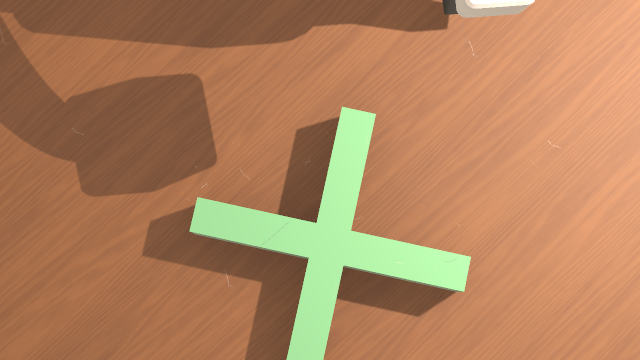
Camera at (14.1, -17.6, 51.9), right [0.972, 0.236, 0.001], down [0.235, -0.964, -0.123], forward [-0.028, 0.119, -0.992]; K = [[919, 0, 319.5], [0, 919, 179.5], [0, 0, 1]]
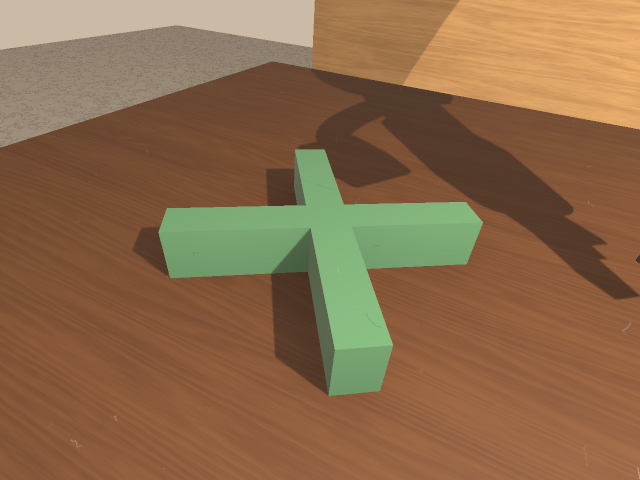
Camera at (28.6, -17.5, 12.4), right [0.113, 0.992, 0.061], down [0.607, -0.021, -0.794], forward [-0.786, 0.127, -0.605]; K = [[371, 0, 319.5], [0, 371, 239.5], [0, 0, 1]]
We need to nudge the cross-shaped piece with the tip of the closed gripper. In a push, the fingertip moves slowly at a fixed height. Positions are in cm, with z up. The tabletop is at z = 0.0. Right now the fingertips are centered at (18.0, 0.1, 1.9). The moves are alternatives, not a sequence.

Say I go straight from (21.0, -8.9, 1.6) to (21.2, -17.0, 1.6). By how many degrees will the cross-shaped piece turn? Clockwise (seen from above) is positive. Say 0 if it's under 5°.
24

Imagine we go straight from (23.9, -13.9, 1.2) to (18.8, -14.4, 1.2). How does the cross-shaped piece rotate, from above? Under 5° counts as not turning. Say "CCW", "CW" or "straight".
straight

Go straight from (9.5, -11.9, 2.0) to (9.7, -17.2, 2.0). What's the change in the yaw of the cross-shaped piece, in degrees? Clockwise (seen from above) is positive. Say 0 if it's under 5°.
-26

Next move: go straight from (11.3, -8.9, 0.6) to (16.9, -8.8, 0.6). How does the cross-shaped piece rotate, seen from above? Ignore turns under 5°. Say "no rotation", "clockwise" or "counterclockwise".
clockwise

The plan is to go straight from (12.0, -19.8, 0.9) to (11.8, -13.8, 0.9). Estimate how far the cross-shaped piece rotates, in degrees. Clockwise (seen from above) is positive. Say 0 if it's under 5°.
19

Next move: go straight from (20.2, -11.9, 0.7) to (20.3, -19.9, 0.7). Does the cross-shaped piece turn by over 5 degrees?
Yes

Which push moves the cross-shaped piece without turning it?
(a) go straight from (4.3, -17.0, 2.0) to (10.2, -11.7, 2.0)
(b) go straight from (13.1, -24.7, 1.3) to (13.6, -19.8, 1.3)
(b)
